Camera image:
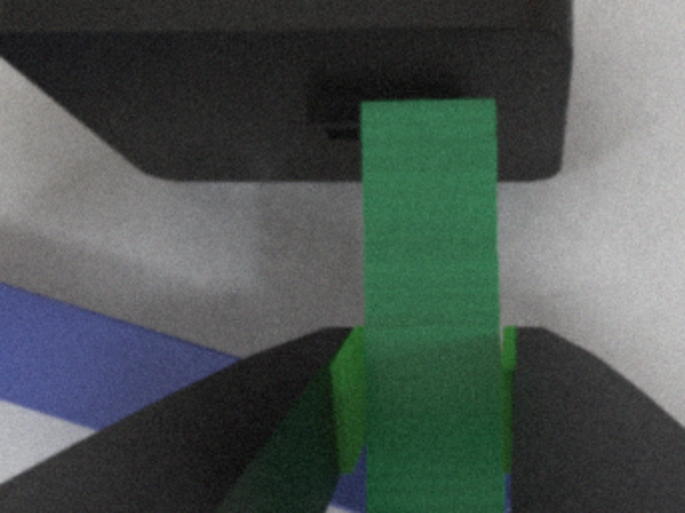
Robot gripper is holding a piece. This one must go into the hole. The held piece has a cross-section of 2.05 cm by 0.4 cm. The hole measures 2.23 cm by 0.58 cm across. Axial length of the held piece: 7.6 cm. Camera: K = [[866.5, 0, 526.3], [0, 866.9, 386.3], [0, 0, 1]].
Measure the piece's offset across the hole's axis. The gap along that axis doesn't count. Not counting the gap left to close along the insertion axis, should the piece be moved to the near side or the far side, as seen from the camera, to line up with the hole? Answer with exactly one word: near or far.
far
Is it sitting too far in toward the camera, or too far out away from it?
Too far in toward the camera
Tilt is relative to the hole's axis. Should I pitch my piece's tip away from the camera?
Yes.
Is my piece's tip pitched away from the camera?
No.
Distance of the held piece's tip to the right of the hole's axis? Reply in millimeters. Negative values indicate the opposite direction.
6.5
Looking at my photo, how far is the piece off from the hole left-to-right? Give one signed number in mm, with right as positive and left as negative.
+6.5 mm
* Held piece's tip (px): [429, 104]
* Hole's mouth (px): [389, 136]
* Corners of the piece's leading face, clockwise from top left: [361, 101], [494, 98], [495, 108], [366, 111]
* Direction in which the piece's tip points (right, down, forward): [-0.03, -1.00, 0.07]
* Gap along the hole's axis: 1.9 mm
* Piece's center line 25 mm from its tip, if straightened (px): [427, 261]
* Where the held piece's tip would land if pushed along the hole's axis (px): [429, 93]
